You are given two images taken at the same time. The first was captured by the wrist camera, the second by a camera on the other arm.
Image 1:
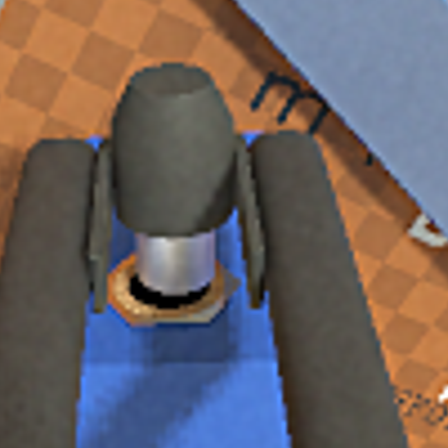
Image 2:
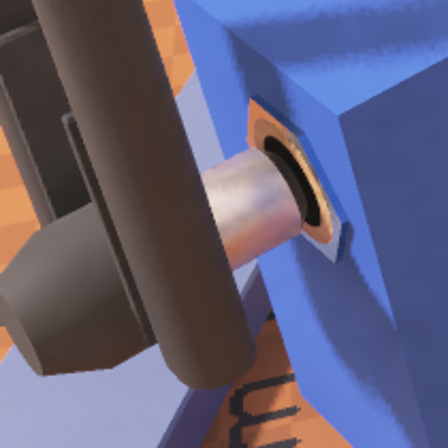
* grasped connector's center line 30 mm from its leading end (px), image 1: (171, 114)

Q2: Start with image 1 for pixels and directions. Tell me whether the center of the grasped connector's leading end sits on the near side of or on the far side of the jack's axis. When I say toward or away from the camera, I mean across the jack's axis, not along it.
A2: far side

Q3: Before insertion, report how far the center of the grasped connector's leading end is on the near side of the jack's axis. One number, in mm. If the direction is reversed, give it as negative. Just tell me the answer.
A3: -1.0
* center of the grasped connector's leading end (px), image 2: (288, 183)
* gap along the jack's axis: 0.2 mm
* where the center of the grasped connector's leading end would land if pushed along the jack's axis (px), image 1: (176, 281)
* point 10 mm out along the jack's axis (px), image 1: (167, 233)
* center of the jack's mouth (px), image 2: (292, 181)
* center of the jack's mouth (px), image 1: (169, 285)

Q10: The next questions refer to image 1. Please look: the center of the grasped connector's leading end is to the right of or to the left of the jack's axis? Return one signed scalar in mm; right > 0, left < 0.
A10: 1.3
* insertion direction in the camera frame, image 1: [0.03, 0.90, 0.44]
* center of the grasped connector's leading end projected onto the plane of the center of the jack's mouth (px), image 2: (289, 183)
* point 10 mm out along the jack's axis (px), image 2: (221, 220)
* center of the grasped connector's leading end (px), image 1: (176, 280)

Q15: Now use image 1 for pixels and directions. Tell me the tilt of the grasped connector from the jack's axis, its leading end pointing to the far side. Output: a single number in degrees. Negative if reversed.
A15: 0
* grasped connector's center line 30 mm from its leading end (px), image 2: (62, 305)

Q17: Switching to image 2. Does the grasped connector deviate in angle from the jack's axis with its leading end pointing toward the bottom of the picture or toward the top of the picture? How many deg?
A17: 0°
